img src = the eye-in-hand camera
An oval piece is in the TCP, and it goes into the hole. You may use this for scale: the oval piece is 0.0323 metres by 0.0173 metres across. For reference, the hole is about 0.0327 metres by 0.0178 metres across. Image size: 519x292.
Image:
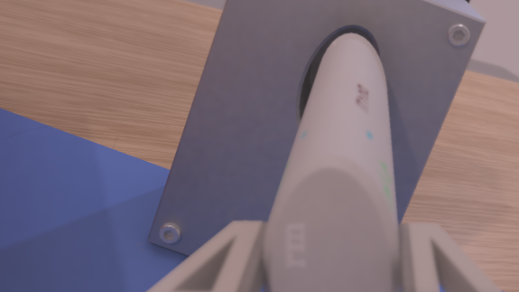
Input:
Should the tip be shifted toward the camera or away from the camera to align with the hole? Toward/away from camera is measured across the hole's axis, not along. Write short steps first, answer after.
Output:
Tip at (351, 98), hole at (337, 88)
Gap along the axis ≈ 10.9 mm
Pushed straight in, it lands at (352, 86)
Its miss has a component of 4.3 px toward the camera
Scale that way ≈ 3.76 px/mm
Offset = 4.3 / 3.76 = 1.1 mm
=> Away
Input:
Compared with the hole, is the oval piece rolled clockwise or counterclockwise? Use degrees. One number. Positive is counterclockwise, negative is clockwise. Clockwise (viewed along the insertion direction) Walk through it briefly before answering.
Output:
Across its tip, its midline runs from (320, 98) to (382, 98)
Matched to the hole, that would run from (322, 87) to (379, 108)
So it's rolled about 20° counterclockwise
=> 20
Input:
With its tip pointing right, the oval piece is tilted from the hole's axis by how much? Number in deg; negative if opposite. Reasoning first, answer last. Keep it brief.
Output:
Tip at (351, 98)
50 mm back along its center line: (341, 182)
If it were straight, that would be at (341, 182)
The difference has a component of 0.0 px left
At about 5.98 px/mm, that's 0.0 / 5.98 = 0.0 mm
Its rear end leans asin(0.0 / 50) = 0° that way
=> 0
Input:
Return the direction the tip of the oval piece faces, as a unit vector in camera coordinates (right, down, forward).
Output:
[0.02, -0.22, 0.97]
